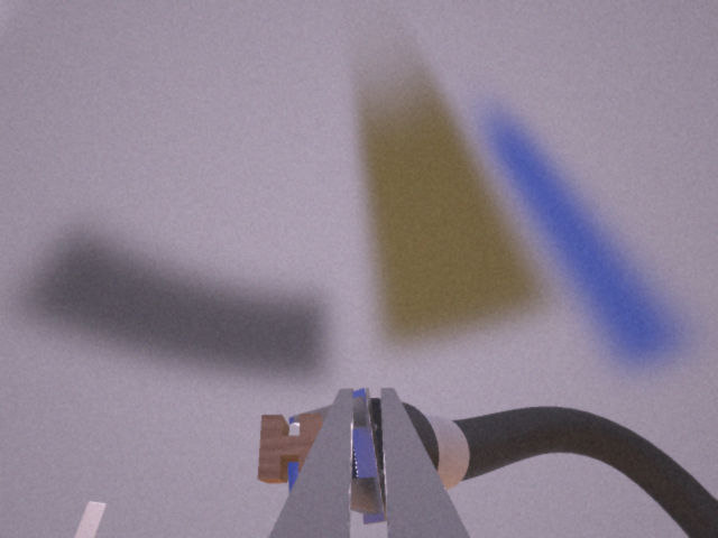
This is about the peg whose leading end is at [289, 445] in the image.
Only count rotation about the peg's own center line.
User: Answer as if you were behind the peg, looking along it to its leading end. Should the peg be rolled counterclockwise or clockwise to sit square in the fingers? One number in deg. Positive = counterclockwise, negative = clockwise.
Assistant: -6
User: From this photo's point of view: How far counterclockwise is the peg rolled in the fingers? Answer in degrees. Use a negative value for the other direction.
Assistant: -6
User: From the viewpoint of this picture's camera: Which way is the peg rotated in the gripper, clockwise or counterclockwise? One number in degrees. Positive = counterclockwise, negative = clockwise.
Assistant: -6
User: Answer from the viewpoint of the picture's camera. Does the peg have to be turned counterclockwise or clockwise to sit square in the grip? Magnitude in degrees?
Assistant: Counterclockwise, 6°
